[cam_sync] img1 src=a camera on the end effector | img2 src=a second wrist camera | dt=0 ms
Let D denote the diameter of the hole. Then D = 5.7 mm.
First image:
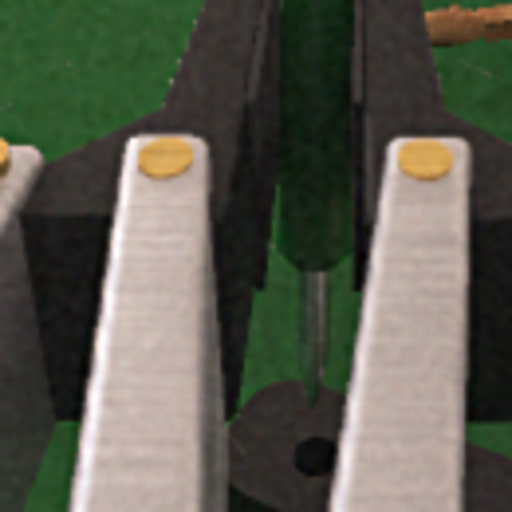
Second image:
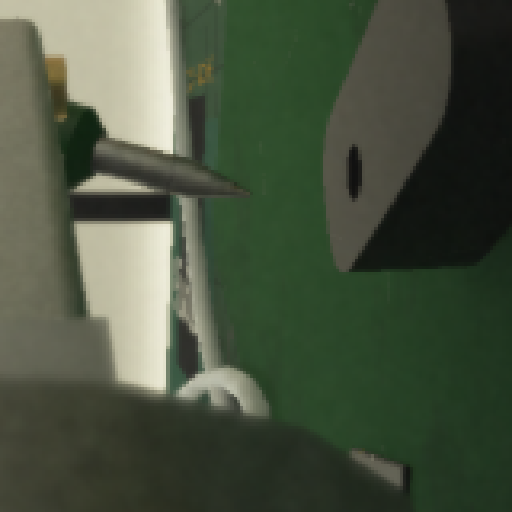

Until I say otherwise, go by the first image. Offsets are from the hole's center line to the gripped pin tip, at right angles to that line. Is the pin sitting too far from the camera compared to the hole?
No
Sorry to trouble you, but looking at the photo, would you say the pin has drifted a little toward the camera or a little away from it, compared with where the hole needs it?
toward
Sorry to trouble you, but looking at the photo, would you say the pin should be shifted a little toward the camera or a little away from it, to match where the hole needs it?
away
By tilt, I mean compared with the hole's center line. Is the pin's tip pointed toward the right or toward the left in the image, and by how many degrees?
Toward the left, 2°
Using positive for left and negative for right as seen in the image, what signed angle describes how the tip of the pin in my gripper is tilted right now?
2°
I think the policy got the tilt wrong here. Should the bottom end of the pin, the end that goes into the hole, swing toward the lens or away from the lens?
away
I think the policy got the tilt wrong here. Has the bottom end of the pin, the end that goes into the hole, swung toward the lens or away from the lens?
toward
